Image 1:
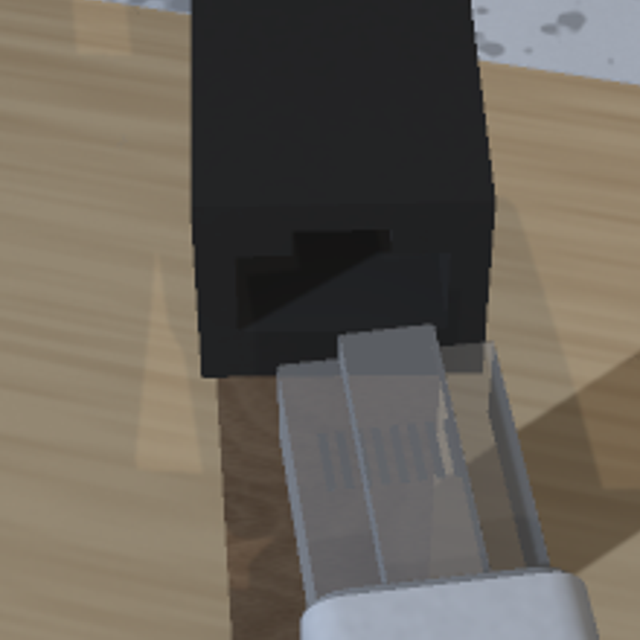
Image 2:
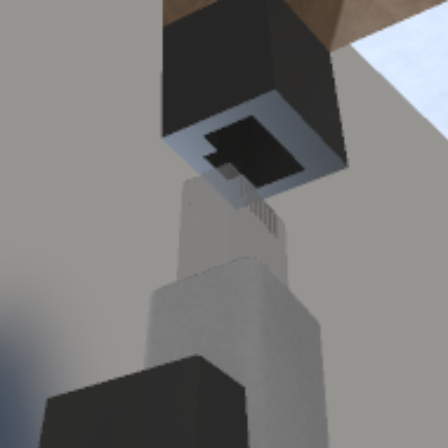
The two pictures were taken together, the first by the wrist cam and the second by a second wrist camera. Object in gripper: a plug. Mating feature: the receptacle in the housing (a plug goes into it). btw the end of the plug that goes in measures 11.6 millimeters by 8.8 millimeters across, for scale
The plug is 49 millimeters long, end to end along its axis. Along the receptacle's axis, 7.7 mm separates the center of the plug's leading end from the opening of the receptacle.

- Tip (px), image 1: (383, 385)
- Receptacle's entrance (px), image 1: (341, 293)
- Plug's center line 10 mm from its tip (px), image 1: (418, 552)
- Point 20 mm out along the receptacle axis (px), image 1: (360, 615)
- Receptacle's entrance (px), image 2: (254, 152)
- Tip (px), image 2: (234, 201)
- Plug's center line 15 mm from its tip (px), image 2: (233, 308)
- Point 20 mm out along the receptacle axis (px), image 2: (265, 298)
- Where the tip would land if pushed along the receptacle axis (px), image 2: (231, 150)
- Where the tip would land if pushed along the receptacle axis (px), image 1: (375, 270)

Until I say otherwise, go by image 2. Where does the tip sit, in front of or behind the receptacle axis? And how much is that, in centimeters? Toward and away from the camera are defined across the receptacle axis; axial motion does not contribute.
0.06 cm in front

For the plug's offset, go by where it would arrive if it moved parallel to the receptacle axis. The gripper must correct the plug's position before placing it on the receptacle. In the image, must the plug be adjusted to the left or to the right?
To the right

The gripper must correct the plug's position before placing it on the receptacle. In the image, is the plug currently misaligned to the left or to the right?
To the left

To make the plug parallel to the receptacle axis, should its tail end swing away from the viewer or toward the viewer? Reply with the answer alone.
Away

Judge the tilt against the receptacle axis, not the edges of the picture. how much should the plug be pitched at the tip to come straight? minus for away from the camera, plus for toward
+6.3°

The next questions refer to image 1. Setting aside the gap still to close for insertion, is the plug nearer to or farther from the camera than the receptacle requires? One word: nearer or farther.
nearer

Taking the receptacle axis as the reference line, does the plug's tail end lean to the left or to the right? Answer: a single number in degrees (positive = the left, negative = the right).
-6.5

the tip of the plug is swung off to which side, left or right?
left
